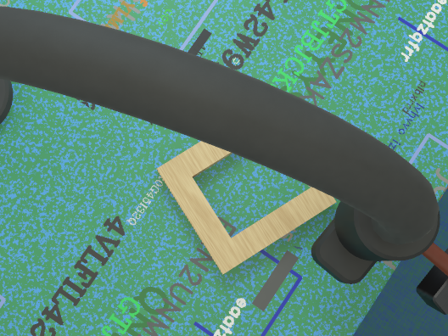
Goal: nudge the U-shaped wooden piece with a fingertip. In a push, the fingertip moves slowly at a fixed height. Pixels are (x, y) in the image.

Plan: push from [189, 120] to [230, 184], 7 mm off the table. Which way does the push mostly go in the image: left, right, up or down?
down

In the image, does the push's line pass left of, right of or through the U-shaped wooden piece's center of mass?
Through it

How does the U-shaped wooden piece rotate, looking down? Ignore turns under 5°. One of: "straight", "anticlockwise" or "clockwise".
straight
